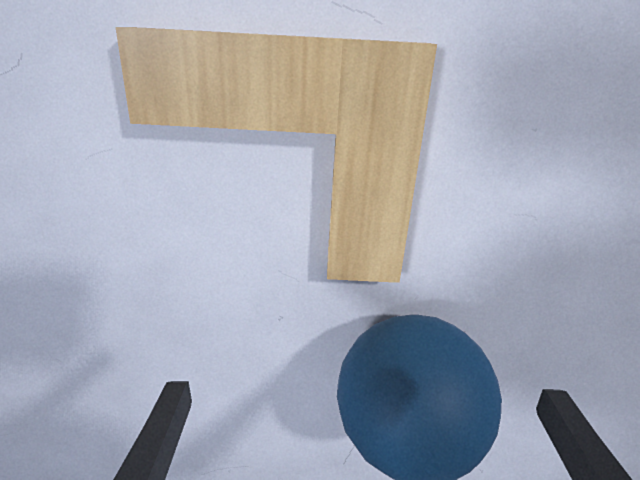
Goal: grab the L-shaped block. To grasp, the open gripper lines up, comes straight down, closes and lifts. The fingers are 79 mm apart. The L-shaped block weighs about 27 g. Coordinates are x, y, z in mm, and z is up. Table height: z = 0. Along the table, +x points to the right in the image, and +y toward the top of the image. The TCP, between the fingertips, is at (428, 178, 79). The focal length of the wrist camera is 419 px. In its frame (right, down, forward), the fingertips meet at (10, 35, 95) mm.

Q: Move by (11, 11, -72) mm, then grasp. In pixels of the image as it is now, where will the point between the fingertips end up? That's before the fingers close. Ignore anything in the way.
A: (379, 219)

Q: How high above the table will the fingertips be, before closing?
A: 7 mm

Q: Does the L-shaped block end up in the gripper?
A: Yes

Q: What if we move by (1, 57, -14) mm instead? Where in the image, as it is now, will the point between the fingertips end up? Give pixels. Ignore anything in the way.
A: (376, 127)

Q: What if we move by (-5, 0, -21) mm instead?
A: (339, 332)

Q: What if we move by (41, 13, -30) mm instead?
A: (508, 279)
